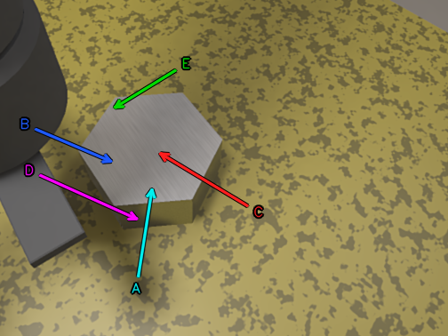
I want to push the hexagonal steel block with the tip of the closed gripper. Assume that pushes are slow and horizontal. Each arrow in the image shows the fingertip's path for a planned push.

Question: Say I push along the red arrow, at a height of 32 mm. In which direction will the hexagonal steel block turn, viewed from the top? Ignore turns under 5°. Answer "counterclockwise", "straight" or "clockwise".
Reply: straight

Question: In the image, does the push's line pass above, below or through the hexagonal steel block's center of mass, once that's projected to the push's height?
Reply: Through it

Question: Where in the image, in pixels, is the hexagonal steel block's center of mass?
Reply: (153, 159)

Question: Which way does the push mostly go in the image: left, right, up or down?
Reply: left
